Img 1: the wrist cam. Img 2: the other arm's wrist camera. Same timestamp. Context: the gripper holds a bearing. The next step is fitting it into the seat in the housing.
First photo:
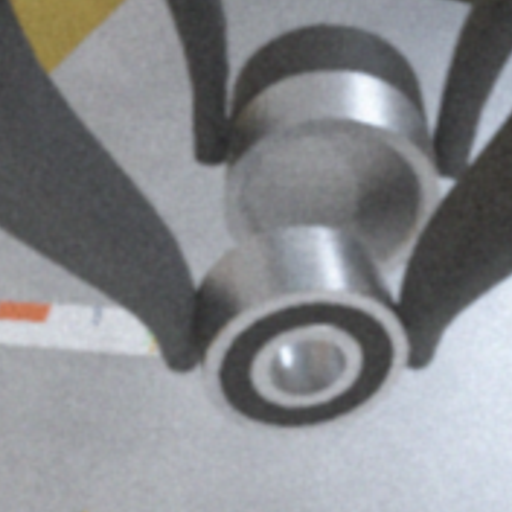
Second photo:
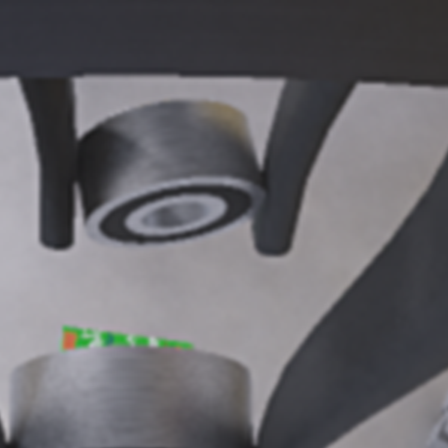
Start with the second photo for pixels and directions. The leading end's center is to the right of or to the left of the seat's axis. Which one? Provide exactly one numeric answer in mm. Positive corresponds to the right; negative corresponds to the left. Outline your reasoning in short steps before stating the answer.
Leading end at [176, 215], seat at [130, 379]
Gap along the axis ≈ 28.5 mm
Pushed straight in, it lands at [179, 375]
Its miss has a component of 48.6 px to the right
Scale that way ≈ 6.08 px/mm
Offset = 48.6 / 6.08 = 8.0 mm
=> 8.0
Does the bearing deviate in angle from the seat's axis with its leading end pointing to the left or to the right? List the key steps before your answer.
Leading end at [176, 215]
10 mm back along its center line: [165, 163]
If it were straight, that would be at [175, 163]
The difference has a component of 9.2 px to the left
At about 5.75 px/mm, that's 9.2 / 5.75 = 1.6 mm
Its tail end leans asin(1.6 / 10) = 9° that way, so its leading end points to the right
=> Right
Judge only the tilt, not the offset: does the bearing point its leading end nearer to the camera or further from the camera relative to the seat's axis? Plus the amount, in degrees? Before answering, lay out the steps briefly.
Leading end at [176, 215]
10 mm back along its center line: [165, 163]
If it were straight, that would be at [175, 163]
The difference has a component of 1.3 px nearer to the camera
At about 2.55 px/mm, that's 1.3 / 2.55 = 0.5 mm
Its tail end leans asin(0.5 / 10) = 3° that way, so its leading end points further from the camera
=> Further, 3 deg
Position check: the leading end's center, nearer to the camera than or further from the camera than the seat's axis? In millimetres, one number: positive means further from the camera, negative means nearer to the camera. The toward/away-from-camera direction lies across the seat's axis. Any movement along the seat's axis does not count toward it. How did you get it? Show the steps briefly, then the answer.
The second photo: leading end at [176, 215], seat at [130, 379]
The first photo: leading end at [290, 304], seat at [332, 208]
Let g be the gap along the axis, d the offset away from the second photo's camera, and s the offset to the right in the second photo
s ≈ 8.0 mm
In the second photo it looks 28.2 mm out along the axis: 0.97 g - 0.26 d + 0.01 s = 28.2
In the first photo it looks 15.1 mm out along the axis: 0.63 g + 0.77 d - 0.12 s = 15.1
Solving: g = 28.4 mm, d = -2.3 mm
=> -2.3
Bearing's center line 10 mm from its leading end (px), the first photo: [301, 347]
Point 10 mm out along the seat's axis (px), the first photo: [334, 243]
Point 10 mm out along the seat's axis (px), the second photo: [130, 322]
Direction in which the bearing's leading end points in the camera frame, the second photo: [0.17, 0.98, -0.12]
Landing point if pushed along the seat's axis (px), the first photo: [290, 194]
